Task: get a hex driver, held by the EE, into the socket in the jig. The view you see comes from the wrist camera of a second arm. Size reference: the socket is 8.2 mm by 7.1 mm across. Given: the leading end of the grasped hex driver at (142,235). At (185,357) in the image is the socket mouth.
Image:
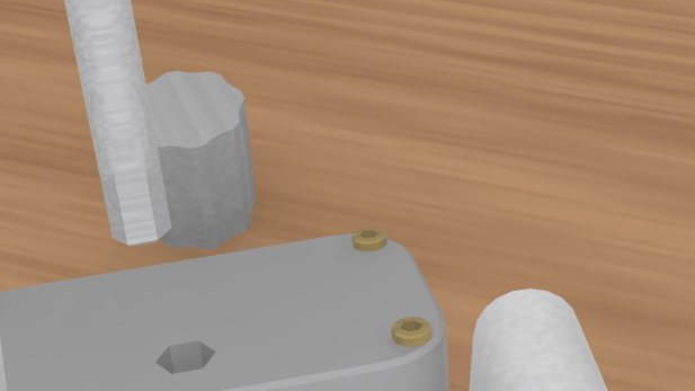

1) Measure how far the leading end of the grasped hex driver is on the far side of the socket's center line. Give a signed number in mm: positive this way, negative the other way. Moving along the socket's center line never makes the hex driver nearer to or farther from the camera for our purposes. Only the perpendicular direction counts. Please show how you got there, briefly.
Tip at (142,235), socket at (185,357)
Gap along the axis ≈ 16.1 mm
Pushed straight in, it lands at (163,340)
Its miss has a component of 20.5 px to the far side
Scale that way ≈ 3.82 px/mm
Offset = 20.5 / 3.82 = 5.4 mm
Answer: +5.4
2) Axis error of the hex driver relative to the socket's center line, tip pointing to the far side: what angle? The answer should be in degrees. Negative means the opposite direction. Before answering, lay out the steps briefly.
Tip at (142,235)
20 mm back along its center line: (114,88)
If it were straight, that would be at (114,90)
The difference has a component of 2.8 px to the far side
At about 2.58 px/mm, that's 2.8 / 2.58 = 1.1 mm
Its back end leans asin(1.1 / 20) = 3° that way, so its tip points to the near side
Answer: -3
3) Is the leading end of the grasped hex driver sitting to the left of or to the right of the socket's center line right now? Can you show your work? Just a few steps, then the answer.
Tip at (142,235), socket at (185,357)
Gap along the axis ≈ 16.1 mm
Pushed straight in, it lands at (163,340)
Its miss has a component of 19.2 px left
Scale that way ≈ 7.49 px/mm
Offset = 19.2 / 7.49 = 2.6 mm
Answer: Left
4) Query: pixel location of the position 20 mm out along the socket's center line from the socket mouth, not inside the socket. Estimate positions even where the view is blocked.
(160,222)
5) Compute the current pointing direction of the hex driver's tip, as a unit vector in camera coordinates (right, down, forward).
[0.12, 0.90, 0.41]
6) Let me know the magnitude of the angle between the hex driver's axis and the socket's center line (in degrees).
3 degrees
